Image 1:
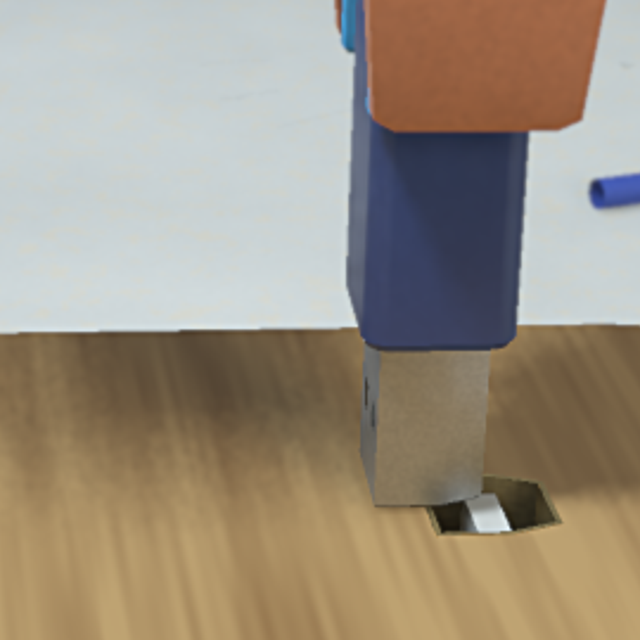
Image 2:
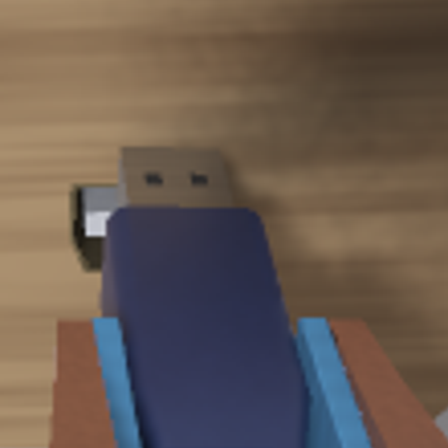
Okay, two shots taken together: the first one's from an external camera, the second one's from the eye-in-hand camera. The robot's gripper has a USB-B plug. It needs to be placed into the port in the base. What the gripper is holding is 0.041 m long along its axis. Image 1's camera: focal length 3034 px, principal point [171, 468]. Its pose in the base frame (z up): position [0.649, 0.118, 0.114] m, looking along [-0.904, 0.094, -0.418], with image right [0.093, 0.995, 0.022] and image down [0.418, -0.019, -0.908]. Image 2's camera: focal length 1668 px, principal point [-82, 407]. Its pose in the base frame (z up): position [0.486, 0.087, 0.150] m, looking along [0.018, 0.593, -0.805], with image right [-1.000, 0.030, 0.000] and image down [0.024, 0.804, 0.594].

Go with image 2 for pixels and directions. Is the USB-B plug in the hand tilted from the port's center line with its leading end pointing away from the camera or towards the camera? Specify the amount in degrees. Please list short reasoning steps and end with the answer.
If it were straight, the USB-B plug would be seen about 30° from end-on
It's seen about 29° from end-on
Its tail end leans 30 - 29 = 1° towards the camera, so its leading end points away from the camera
Final answer: away, 1°

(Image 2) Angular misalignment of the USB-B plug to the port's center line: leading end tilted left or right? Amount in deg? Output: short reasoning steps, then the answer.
Leading end at [165, 186]
30 mm back along its center line: [204, 398]
If it were straight, that would be at [219, 403]
The difference has a component of 12.9 px left
At about 15.1 px/mm, that's 12.9 / 15.1 = 0.9 mm
Its tail end leans asin(0.9 / 30) = 2° that way, so its leading end points right
Final answer: right, 2°

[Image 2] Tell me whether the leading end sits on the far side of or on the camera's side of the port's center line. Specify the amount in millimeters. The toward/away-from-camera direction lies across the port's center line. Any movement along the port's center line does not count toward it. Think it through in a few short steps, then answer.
Image 2: leading end at [165, 186], port at [125, 228]
Image 1: leading end at [420, 480], port at [488, 504]
Let g be the gap along the axis, d the offset away from image 2's camera, and s the offset to the right in image 2
s ≈ 4.0 mm
In image 2 it looks -2.7 mm out along the axis: 0.52 g + 0.86 d - 0.02 s = -2.7
In image 1 it looks 1.2 mm out along the axis: 0.91 g + 0.19 d + 0.38 s = 1.2
Solving: g = 0.3 mm, d = -3.2 mm
Final answer: camera's side, 3.2 mm

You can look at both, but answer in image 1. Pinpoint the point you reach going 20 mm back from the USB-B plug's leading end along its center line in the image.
[435, 201]

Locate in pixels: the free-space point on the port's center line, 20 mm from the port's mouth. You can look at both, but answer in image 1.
[509, 218]

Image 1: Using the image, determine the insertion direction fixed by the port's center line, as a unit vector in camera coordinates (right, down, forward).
[-0.02, 0.91, 0.42]

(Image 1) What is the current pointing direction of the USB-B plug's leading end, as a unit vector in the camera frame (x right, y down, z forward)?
[-0.01, 0.89, 0.45]

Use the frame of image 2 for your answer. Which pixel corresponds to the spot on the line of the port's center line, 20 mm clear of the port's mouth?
[152, 365]

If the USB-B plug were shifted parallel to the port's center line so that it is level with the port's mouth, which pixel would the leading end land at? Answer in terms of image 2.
[165, 184]

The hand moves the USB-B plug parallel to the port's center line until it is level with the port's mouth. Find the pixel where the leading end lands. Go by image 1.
[420, 485]
